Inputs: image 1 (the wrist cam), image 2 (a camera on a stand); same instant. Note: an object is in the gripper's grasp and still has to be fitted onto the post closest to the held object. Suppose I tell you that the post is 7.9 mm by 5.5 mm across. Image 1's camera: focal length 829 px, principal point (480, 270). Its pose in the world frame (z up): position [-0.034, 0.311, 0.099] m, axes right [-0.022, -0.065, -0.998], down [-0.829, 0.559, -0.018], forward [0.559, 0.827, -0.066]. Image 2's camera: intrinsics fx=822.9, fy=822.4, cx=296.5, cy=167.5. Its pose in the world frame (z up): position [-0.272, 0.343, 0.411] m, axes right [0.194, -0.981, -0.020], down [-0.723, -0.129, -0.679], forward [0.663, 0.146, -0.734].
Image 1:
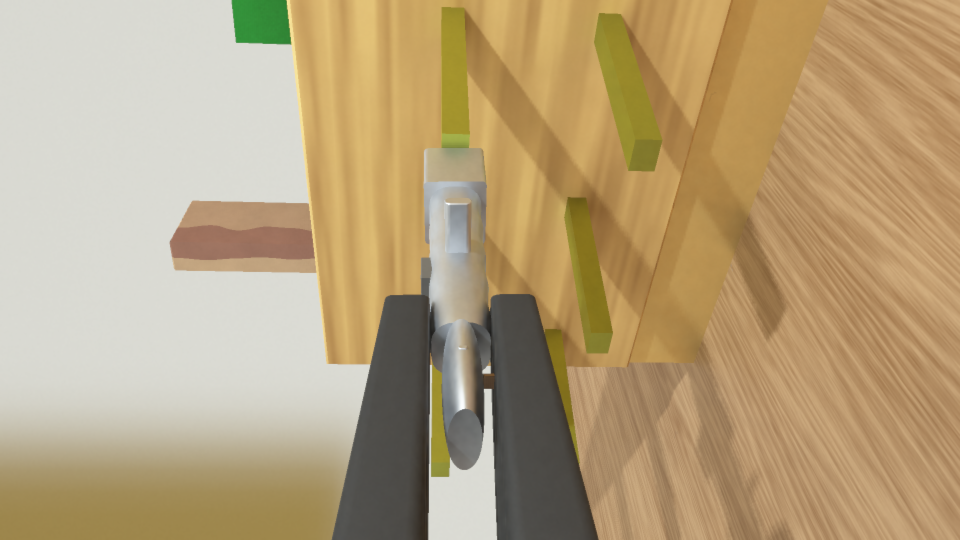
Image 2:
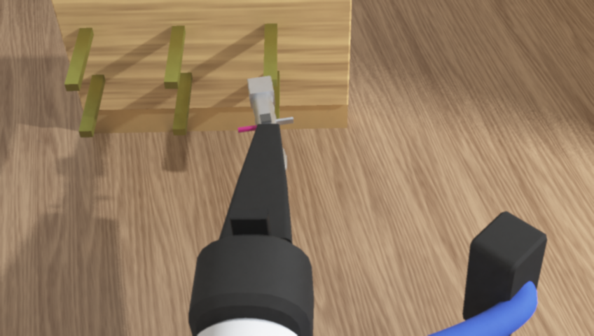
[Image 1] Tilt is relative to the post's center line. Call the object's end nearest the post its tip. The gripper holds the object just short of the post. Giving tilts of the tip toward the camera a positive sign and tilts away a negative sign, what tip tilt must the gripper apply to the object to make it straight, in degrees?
+7°
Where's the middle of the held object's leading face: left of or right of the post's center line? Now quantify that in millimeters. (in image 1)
left, 0.4 mm
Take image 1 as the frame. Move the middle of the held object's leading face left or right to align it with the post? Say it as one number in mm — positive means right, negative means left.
0.4
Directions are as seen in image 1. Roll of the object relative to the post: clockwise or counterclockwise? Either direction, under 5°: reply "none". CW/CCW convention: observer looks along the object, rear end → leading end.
none
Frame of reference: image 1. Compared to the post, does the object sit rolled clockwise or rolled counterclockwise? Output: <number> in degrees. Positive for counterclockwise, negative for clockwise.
2
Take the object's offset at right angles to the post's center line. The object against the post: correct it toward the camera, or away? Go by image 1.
toward the camera
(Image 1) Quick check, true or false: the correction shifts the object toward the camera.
True
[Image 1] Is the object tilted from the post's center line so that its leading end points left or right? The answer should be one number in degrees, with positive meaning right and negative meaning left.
-1
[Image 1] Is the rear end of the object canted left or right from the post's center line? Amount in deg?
right, 1°
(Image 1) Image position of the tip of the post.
(455, 150)
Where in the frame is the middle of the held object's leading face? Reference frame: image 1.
(453, 178)
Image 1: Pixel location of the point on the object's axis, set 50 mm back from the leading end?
(460, 342)
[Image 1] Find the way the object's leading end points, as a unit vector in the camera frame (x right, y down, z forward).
[-0.05, -0.60, 0.80]
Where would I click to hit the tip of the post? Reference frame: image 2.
(270, 83)
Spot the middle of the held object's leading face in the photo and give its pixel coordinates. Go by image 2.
(259, 84)
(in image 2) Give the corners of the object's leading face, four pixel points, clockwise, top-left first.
(246, 78), (271, 75), (272, 90), (248, 93)
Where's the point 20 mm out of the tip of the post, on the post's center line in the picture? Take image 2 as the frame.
(269, 106)
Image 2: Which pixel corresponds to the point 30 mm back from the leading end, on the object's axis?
(265, 120)
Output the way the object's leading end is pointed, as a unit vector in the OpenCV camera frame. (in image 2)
[-0.14, -0.73, 0.67]
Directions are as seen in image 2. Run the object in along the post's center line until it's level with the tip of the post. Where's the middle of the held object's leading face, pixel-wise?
(259, 83)
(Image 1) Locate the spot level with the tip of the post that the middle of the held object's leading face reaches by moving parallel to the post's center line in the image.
(453, 174)
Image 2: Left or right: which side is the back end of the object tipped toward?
Right
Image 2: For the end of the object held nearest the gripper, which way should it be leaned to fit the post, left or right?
left
